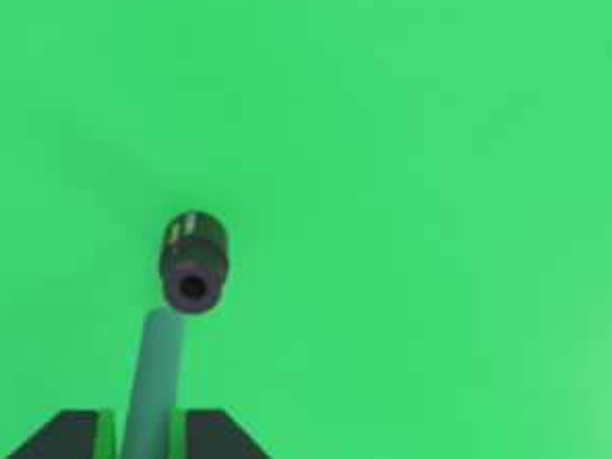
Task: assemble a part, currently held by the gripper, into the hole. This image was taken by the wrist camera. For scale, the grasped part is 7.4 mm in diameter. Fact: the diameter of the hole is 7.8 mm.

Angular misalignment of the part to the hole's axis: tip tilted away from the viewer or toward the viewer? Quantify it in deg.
toward, 13 degrees
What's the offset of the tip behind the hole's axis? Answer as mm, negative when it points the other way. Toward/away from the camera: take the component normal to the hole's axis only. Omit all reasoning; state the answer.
-33.9
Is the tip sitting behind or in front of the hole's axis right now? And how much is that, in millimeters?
in front, 33.9 mm
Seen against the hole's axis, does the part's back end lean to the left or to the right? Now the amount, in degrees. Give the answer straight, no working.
left, 1 degree
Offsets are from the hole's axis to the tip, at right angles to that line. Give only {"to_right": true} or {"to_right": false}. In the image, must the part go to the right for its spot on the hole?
{"to_right": true}
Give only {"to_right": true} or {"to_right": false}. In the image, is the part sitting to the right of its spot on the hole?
{"to_right": false}
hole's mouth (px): (192, 288)
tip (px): (164, 322)
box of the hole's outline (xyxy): [178, 276, 205, 300]
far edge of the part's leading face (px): (163, 337)
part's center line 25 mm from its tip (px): (147, 438)
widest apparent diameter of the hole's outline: 28 px
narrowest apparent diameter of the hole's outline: 24 px
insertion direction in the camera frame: [0.05, -0.38, 0.92]
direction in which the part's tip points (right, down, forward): [0.09, -0.57, 0.82]
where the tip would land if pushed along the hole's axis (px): (183, 174)
